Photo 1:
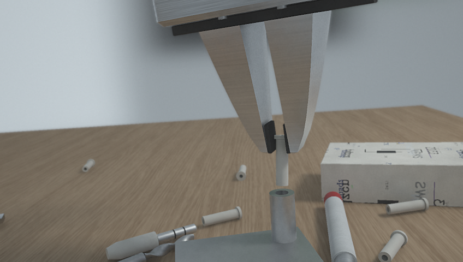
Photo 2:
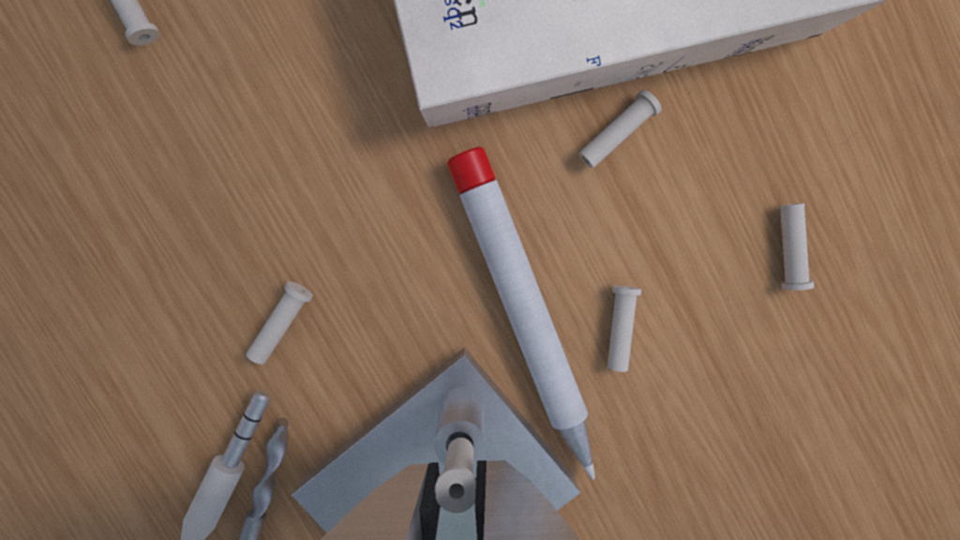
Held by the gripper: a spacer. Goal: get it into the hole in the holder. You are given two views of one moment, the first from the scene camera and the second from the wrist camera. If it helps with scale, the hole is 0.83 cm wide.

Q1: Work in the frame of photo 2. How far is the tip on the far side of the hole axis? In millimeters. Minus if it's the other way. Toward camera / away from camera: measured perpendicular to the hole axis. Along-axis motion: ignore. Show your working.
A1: Photo 2: tip at (460, 450), hole at (459, 445)
Photo 1: tip at (282, 185), hole at (281, 192)
Let g be the gap along the axis, d the offset away from photo 2's camera, and s the offset to the right in photo 2
s ≈ 0.4 mm
In photo 2 it looks 1.5 mm out along the axis: 0.42 g + 0.91 d = 1.5
In photo 1 it looks 4.5 mm out along the axis: 0.95 g - 0.29 d - 0.16 s = 4.5
Solving: g = 4.7 mm, d = -0.5 mm
Answer: -0.5
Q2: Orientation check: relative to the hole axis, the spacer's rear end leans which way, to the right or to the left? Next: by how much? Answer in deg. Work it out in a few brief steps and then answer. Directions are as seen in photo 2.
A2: Tip at (460, 450)
20 mm back along its center line: (458, 475)
If it were straight, that would be at (459, 487)
The difference has a component of 1.5 px to the left
At about 4.06 px/mm, that's 1.5 / 4.06 = 0.4 mm
Its rear end leans asin(0.4 / 20) = 1° that way, so its tip points to the right
Answer: Left, 1°
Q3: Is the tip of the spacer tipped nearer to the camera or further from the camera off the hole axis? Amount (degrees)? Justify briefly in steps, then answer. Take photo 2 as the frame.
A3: Tip at (460, 450)
20 mm back along its center line: (458, 475)
If it were straight, that would be at (459, 487)
The difference has a component of 11.5 px nearer to the camera
At about 3.86 px/mm, that's 11.5 / 3.86 = 3.0 mm
Its rear end leans asin(3.0 / 20) = 9° that way, so its tip points further from the camera
Answer: Further, 9°
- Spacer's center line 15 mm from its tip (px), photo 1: (282, 160)
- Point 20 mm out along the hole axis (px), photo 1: (279, 160)
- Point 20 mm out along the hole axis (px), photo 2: (458, 480)
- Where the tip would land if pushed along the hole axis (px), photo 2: (460, 443)
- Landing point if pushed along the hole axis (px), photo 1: (282, 192)
